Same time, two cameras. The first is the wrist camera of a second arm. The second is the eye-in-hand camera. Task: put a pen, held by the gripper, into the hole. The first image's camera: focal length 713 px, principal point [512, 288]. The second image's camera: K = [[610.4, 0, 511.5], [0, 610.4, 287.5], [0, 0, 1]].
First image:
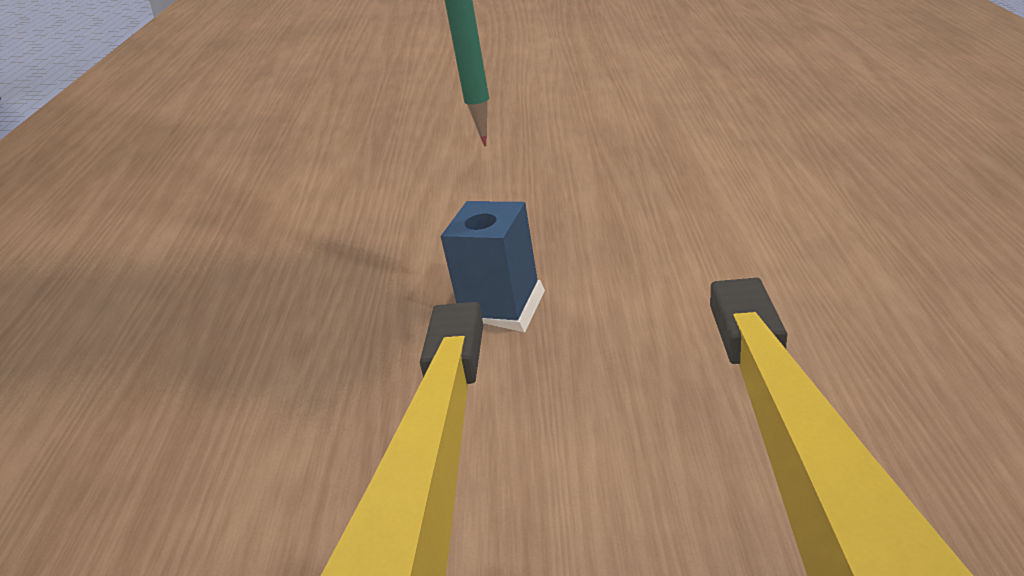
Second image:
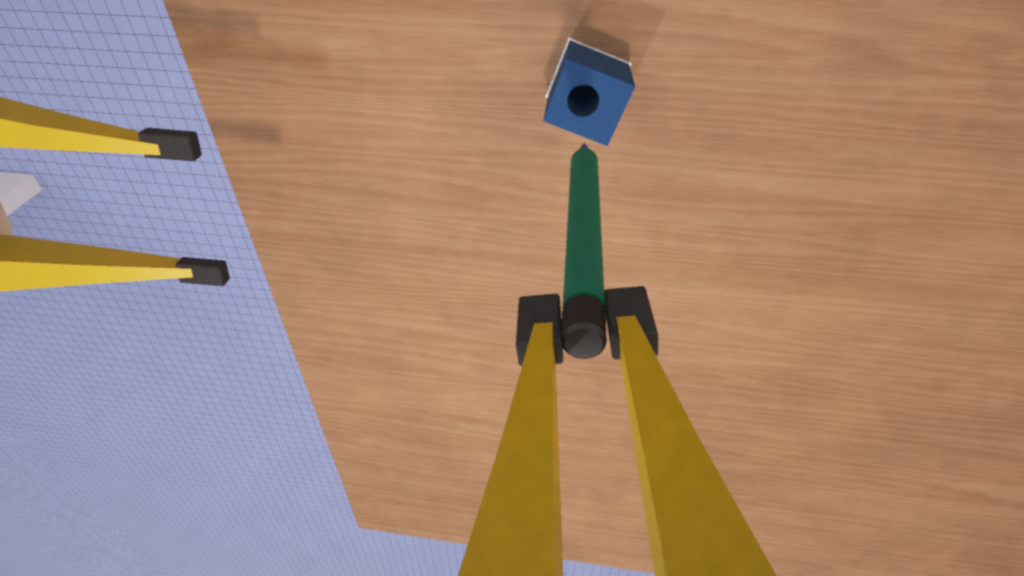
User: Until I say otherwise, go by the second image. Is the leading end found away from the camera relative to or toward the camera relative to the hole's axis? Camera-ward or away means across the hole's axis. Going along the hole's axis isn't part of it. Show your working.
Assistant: The second image: leading end at [584, 143], hole at [583, 100]
The first image: leading end at [485, 146], hole at [480, 221]
Let g be the gap along the axis, d the offset away from the second image's camera, and s the offset to the right in the second image
s ≈ 0.6 mm
In the second image it looks 16.4 mm out along the axis: 0.26 g + 0.96 d = 16.4
In the first image it looks 29.7 mm out along the axis: 0.88 g - 0.02 d + 0.47 s = 29.7
Solving: g = 33.6 mm, d = 8.0 mm
Answer: Away

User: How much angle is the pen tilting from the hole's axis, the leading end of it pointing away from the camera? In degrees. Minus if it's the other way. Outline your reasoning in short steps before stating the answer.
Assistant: If it were straight, the pen would be seen about 19° from end-on
It's seen about 19° from end-on
Its rear end leans 19 - 19 = 0°
Answer: 0
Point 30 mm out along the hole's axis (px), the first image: [467, 157]
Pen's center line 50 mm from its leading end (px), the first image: [462, 20]
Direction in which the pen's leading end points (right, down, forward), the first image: [0.15, 0.82, 0.55]
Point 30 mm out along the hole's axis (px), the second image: [582, 121]
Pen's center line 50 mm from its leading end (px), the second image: [584, 194]
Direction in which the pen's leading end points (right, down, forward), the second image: [0.10, -0.53, 0.84]
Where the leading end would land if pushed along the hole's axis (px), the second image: [584, 118]
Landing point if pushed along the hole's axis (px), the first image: [498, 217]
